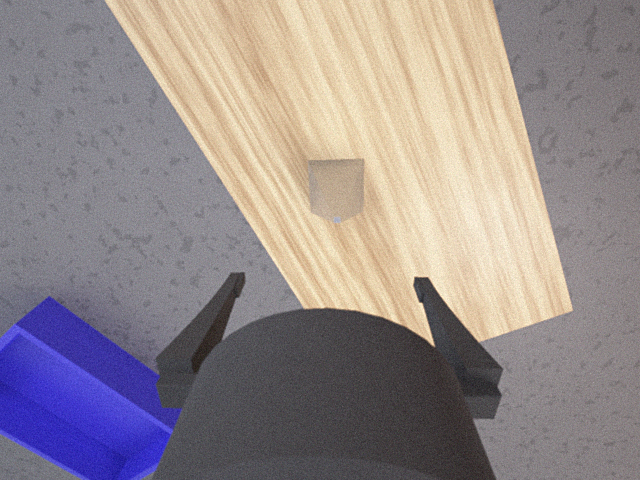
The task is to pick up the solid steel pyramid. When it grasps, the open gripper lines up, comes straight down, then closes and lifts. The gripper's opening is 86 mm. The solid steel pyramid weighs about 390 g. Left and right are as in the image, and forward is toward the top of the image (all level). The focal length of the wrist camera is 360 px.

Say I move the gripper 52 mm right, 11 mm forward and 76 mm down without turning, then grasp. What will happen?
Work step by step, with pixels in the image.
Open fingertips: (343, 204) and (470, 207)
Their height above the table: 49 mm
Way in: a finger hits the solid steel pyramid at (340, 219).
Answer: A finger hits the solid steel pyramid on the way in.

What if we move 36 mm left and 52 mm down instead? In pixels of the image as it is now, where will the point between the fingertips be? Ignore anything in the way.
(274, 234)

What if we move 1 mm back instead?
(328, 279)

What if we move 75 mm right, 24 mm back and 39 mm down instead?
(447, 279)

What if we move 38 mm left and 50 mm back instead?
(262, 350)
